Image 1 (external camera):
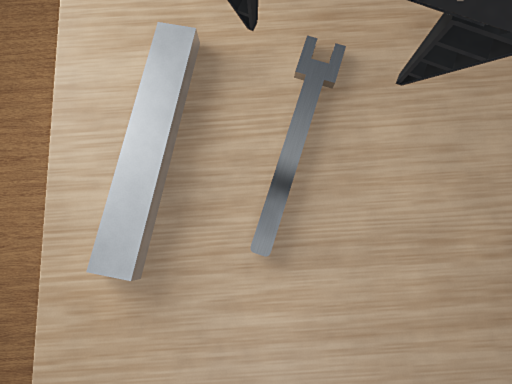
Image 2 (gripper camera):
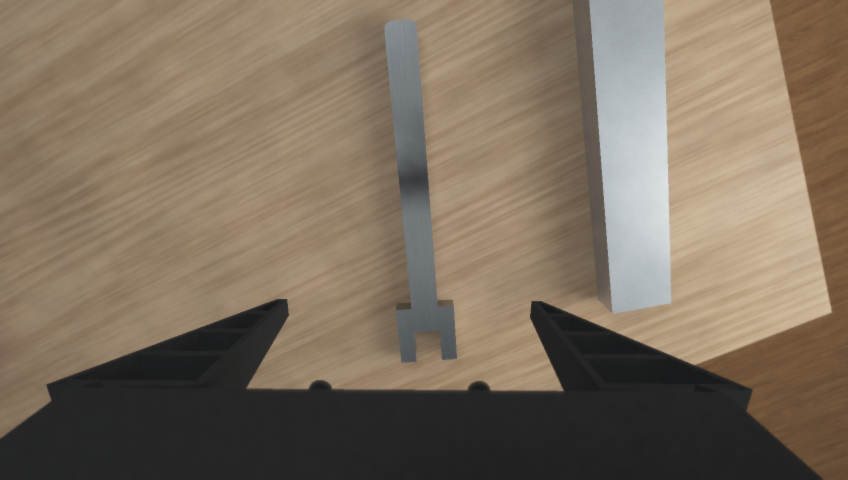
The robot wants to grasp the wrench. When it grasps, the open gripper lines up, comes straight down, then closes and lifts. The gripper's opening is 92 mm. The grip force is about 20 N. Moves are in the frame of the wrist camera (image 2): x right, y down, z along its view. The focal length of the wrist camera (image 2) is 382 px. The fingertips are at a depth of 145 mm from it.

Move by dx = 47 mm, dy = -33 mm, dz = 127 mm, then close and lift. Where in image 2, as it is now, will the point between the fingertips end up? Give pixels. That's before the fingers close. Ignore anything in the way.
(482, 229)

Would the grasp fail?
Yes

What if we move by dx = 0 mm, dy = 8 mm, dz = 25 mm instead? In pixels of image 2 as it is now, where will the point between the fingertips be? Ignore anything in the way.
(411, 315)

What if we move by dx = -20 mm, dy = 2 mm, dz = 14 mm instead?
(362, 307)
